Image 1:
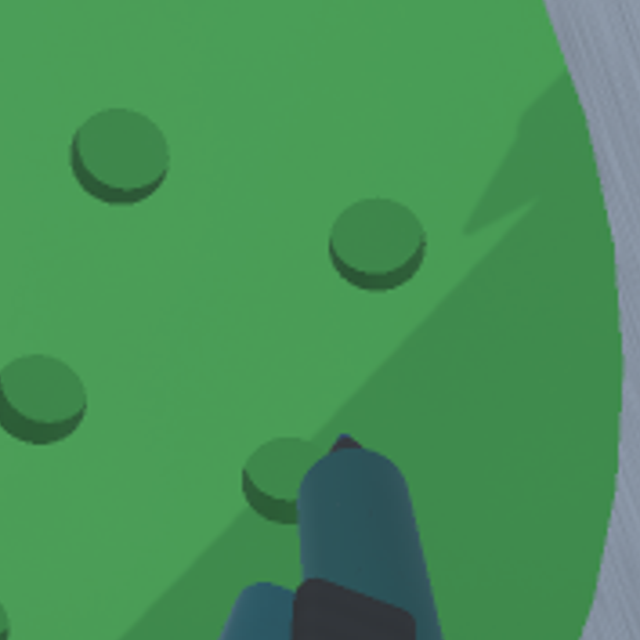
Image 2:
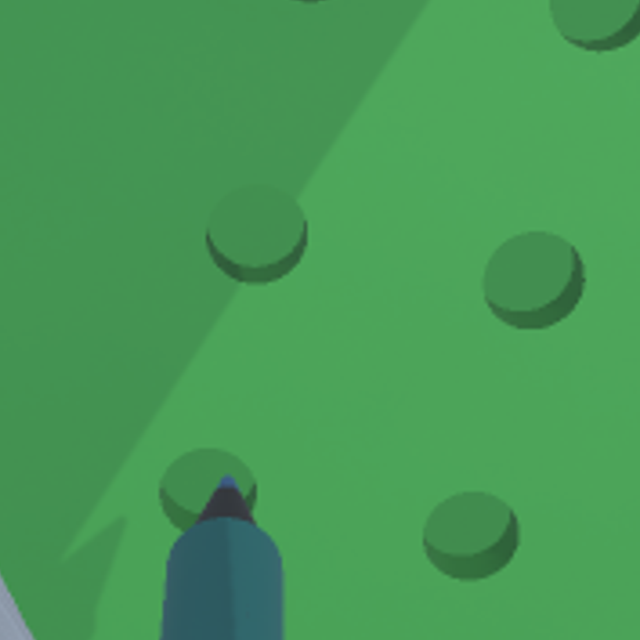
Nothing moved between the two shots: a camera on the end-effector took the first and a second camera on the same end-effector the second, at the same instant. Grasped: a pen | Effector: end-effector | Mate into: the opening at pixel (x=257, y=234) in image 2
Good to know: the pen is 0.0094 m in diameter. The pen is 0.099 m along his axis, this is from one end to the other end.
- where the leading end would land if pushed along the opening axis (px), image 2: x=225, y=386
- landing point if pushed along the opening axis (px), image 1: x=341, y=347
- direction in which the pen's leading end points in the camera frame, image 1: [-0.06, -0.22, 0.97]
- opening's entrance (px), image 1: x=288, y=480
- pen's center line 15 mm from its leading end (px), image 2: x=225, y=557
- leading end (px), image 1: x=344, y=438
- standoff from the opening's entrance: 25.6 mm
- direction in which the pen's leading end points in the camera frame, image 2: [0.05, -0.43, 0.90]
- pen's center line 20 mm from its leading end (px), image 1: x=355, y=513
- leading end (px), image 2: x=227, y=479
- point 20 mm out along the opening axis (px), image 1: x=284, y=561

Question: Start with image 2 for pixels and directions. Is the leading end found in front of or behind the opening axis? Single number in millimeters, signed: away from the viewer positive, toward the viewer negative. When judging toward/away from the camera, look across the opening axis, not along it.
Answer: 15.4

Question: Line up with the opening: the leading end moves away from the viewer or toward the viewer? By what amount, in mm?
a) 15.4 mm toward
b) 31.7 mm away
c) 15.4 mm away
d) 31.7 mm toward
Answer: a

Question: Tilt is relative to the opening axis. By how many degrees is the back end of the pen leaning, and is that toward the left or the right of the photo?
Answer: 2°, toward the left.

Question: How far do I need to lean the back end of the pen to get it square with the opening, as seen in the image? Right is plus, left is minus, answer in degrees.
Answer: 2°

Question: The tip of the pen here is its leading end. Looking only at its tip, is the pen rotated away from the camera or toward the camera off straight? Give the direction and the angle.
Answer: Toward the camera, 4°

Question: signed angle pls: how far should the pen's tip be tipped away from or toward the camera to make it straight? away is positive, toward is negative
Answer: +4°
